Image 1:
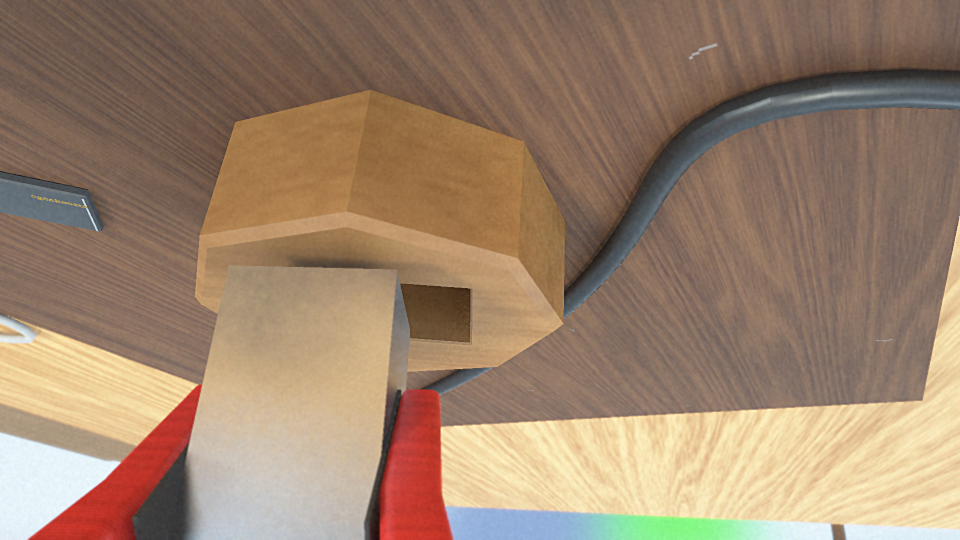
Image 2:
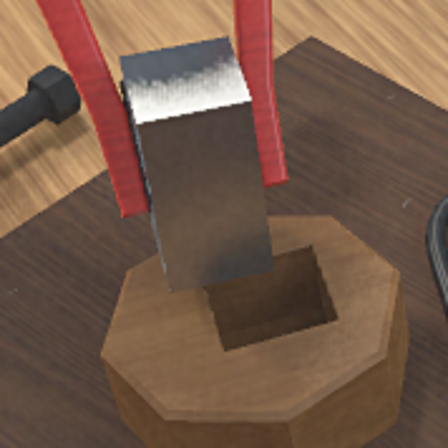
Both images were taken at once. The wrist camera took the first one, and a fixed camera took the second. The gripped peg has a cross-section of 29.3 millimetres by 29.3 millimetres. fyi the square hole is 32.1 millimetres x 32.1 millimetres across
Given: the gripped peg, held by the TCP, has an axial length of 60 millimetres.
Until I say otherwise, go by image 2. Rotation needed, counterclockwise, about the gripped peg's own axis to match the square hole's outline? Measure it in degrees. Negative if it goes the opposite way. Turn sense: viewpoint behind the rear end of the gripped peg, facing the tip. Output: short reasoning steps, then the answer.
Across its tip, its midline runs from (160,259) to (263,236)
Matched to the square hole, that would run from (160,259) to (263,236)
So it's rolled about 0°
So: 0

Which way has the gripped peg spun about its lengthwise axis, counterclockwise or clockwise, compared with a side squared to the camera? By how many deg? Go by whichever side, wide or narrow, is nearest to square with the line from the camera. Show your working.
Across its tip, its midline runs from (160,259) to (263,236)
Square to the camera, that would run from (160,256) to (264,239)
So it's rolled about 5° counterclockwise
So: 5° counterclockwise

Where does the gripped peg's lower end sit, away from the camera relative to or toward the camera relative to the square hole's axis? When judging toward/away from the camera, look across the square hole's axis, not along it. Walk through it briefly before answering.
Image 2: tip at (212,247), square hole at (268,296)
Image 1: tip at (329,301), square hole at (398,314)
Let g be the gap along the axis, d the offset away from image 2's camera, and s the offset to the right in image 2
s ≈ -12.0 mm
In image 2 it looks 16.8 mm out along the axis: 0.72 g + 0.7 d + 0.01 s = 16.8
In image 1 it looks -0.7 mm out along the axis: 0.93 g - 0.37 d - 0.04 s = -0.7
Solving: g = 5.9 mm, d = 18.1 mm
So: Away

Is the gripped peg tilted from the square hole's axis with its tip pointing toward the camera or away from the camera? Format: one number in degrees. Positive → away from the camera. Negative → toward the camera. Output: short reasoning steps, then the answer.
If it were straight, the gripped peg would be seen about 48° from end-on
It's seen about 48° from end-on
Its rear end leans 48 - 48 = 0°
So: 0
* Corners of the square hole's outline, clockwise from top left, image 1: (312,277), (470,289), (469,344), (340,334)
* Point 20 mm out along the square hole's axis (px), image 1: (386,402)
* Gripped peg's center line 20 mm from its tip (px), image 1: (315,402)
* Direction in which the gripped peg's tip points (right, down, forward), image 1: [0.02, -0.89, 0.45]
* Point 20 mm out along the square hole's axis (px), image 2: (257,244)
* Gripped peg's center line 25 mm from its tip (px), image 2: (201,180)
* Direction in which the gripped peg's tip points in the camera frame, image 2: [-0.02, 0.74, 0.67]
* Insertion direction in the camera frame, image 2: [0.03, 0.73, 0.69]
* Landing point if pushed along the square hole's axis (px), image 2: (216,263)
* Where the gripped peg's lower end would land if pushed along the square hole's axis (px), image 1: (334,273)
